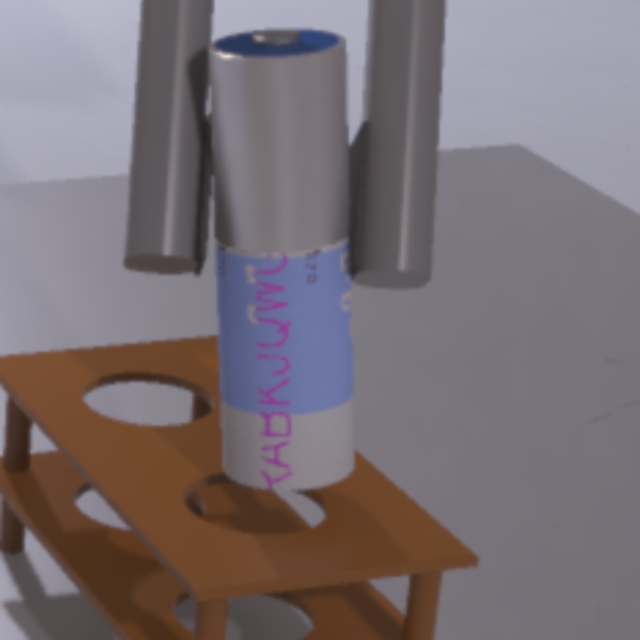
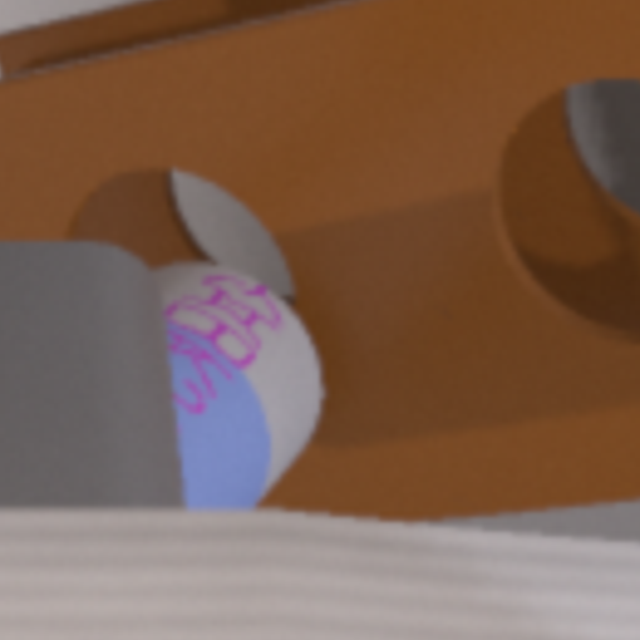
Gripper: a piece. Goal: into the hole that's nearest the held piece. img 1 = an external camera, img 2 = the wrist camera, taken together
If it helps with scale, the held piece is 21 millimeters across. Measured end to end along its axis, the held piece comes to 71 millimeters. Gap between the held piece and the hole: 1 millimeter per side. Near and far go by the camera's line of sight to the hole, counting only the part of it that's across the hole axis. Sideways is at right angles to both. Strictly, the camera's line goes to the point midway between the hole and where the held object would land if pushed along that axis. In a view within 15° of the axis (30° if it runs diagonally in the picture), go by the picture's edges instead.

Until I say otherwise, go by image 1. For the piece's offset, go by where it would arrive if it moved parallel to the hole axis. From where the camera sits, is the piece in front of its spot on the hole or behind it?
behind
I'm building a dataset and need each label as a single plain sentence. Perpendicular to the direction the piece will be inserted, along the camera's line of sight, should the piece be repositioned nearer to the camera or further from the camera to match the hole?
It should be repositioned nearer to the camera.
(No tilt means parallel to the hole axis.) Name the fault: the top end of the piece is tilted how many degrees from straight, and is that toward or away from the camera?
3 degrees away from the camera
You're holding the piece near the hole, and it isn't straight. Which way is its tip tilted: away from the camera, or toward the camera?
toward
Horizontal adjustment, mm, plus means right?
-5 mm
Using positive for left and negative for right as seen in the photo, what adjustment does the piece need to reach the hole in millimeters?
+5 mm
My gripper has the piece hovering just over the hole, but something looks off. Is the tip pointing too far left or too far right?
Too far right.
